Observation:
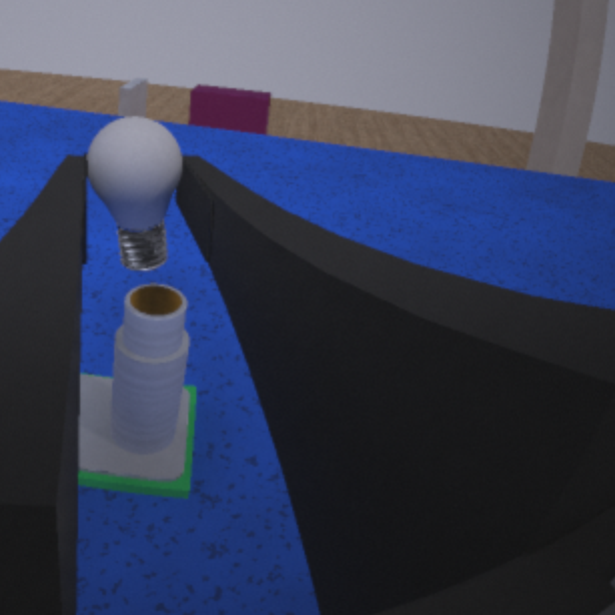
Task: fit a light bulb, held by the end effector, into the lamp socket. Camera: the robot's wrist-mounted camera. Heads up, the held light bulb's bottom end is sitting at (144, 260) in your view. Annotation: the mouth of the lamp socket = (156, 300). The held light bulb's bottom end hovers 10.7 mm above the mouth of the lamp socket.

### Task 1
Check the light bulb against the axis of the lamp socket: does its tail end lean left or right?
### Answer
left
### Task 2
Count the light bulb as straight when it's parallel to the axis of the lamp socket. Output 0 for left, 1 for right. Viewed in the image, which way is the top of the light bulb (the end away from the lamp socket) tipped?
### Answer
0
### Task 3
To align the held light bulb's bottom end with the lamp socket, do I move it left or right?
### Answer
right
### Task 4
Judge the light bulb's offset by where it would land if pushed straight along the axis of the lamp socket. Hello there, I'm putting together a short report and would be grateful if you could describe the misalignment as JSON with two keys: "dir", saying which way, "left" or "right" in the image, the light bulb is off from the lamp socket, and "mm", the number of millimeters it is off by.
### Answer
{"dir": "left", "mm": 3.7}
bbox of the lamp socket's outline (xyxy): [129, 285, 182, 315]
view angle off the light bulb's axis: 59 degrees
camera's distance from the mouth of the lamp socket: 13.9 cm
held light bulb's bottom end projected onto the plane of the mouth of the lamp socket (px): (142, 294)
